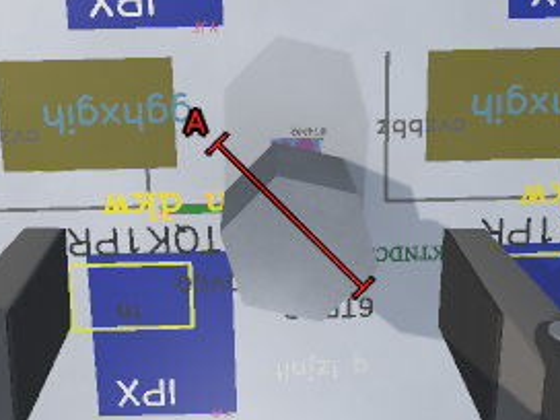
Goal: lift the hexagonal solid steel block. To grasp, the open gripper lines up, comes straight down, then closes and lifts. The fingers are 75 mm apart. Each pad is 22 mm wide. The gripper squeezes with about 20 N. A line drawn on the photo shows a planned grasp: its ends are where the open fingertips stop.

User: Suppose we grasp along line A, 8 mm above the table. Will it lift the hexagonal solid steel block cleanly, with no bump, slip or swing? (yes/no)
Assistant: yes
